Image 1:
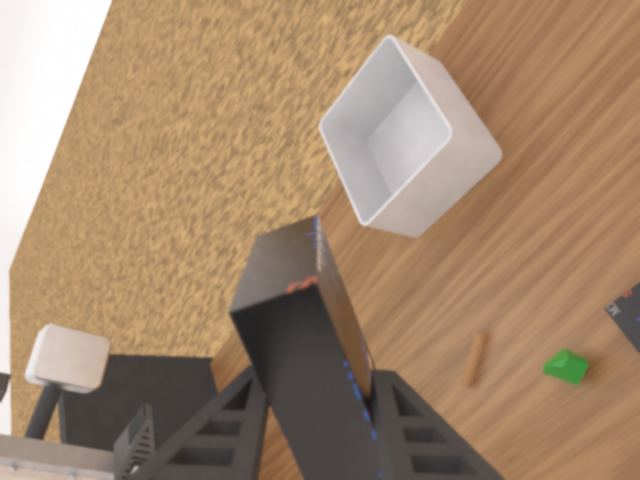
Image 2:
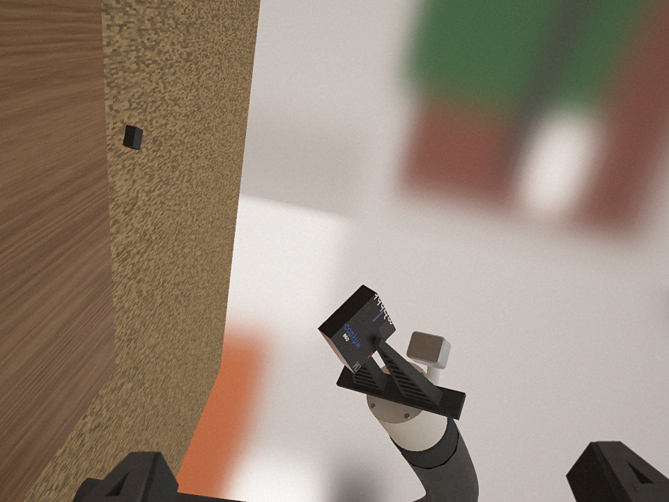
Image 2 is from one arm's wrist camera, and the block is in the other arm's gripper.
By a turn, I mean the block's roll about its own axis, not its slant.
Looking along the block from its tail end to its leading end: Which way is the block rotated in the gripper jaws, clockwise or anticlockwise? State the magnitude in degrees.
Anticlockwise, 23°
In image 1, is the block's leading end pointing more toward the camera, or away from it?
Away
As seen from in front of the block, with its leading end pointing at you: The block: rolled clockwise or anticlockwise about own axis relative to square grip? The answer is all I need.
Clockwise
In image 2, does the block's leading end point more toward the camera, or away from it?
Toward
